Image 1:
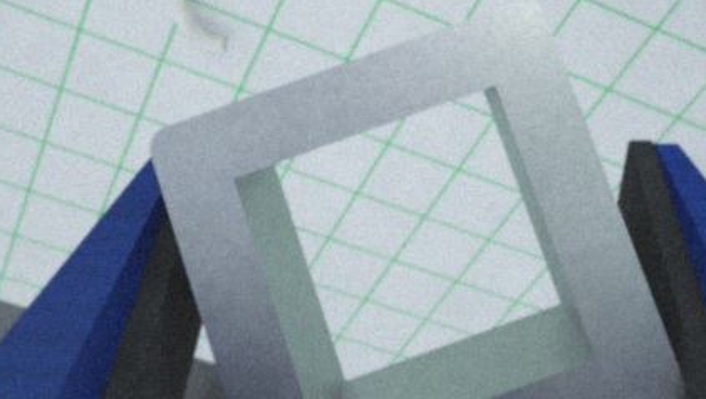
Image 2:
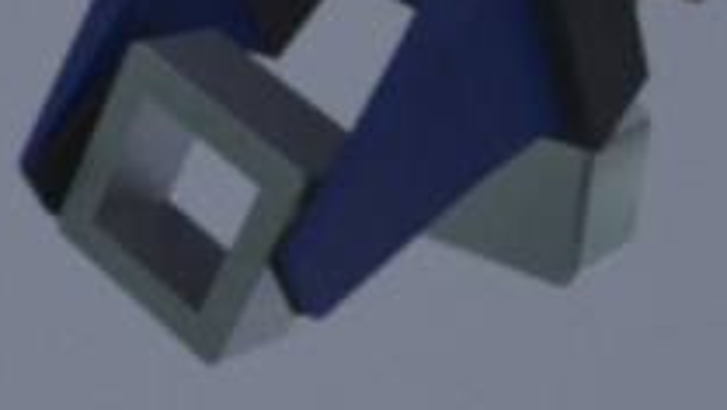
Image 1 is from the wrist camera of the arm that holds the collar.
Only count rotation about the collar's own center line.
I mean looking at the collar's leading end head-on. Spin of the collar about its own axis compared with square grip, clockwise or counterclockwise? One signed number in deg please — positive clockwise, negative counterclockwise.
20
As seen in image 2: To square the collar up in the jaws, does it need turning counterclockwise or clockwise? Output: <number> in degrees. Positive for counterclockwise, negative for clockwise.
20
